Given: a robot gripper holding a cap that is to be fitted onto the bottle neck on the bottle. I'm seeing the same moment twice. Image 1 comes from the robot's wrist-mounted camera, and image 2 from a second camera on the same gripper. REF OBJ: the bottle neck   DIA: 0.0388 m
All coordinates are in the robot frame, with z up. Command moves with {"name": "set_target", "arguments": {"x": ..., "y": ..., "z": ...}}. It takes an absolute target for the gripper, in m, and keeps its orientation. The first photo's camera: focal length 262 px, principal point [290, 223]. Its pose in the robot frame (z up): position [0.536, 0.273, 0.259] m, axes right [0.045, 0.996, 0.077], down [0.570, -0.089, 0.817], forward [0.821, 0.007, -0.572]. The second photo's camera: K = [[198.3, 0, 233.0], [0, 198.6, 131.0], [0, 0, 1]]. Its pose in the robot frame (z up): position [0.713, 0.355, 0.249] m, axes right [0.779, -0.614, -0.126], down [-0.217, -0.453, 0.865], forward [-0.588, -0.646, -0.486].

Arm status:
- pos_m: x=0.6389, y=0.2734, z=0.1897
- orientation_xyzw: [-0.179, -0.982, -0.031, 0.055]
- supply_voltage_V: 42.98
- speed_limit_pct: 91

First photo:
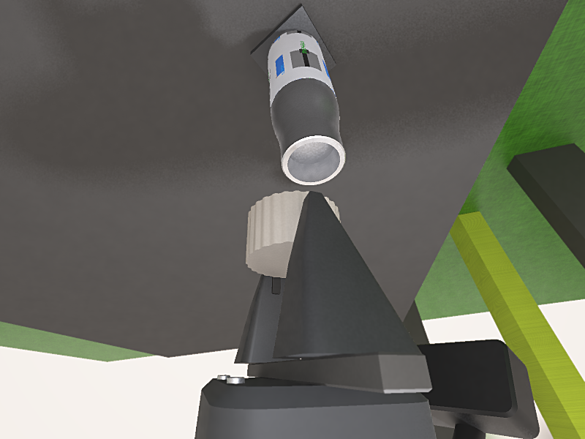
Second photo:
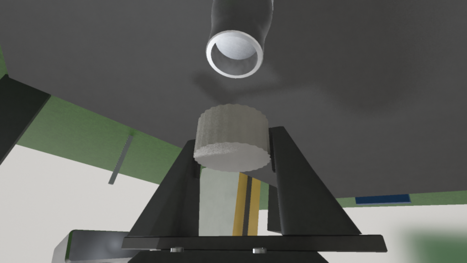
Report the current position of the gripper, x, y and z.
x=0.6389, y=0.2734, z=0.1897
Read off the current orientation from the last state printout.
[-0.179, -0.982, -0.031, 0.055]
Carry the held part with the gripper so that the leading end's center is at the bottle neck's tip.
{"name": "set_target", "arguments": {"x": 0.6449, "y": 0.2890, "z": 0.1468}}
